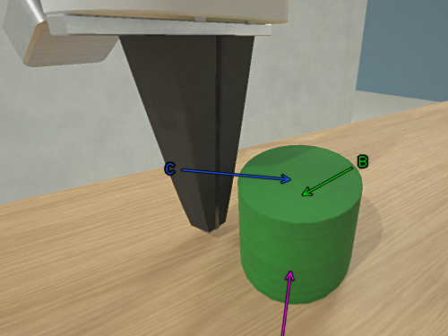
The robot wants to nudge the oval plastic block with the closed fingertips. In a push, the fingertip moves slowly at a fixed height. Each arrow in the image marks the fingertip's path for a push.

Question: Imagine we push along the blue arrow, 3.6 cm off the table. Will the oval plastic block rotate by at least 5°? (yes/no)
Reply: yes
